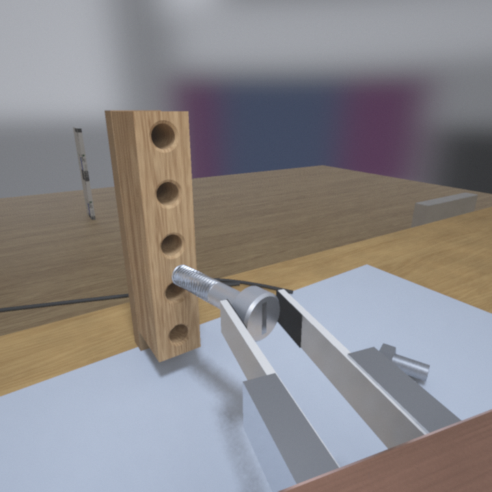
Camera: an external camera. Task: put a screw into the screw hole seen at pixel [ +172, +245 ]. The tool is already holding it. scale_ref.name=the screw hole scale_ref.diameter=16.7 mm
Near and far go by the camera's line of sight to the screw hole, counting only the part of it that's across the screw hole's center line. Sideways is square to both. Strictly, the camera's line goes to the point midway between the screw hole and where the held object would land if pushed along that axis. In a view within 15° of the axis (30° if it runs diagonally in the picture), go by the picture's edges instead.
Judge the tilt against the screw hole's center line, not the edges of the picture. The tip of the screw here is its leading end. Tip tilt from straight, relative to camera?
6.8° toward the camera.
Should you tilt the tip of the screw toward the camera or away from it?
away
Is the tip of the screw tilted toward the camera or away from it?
toward
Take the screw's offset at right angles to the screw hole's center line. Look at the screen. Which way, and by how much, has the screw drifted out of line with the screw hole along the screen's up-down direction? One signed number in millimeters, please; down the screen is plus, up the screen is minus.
+12.6 mm
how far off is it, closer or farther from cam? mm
farther, 15.1 mm
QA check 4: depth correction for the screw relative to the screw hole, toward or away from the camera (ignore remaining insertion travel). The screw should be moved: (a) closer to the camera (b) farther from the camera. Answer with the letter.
a
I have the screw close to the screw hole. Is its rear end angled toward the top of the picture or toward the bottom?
Top
